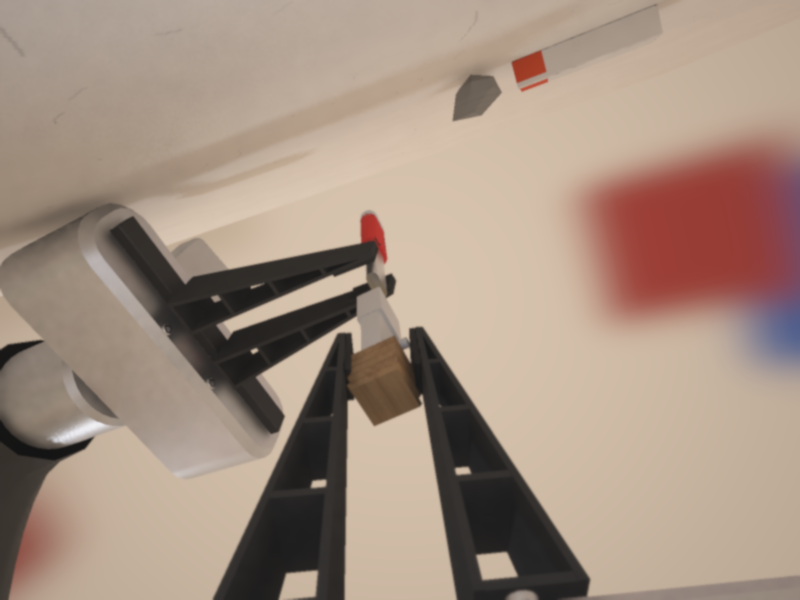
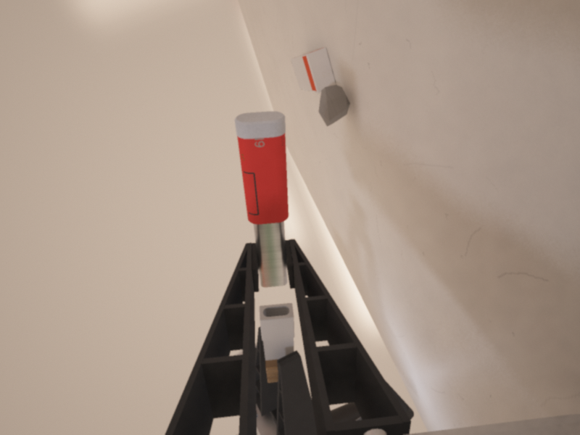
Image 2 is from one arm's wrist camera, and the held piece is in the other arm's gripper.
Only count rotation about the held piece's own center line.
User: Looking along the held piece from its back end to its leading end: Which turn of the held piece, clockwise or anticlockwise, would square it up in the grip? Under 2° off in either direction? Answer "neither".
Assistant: clockwise
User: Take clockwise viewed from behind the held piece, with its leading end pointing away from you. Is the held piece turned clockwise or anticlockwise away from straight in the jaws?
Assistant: anticlockwise
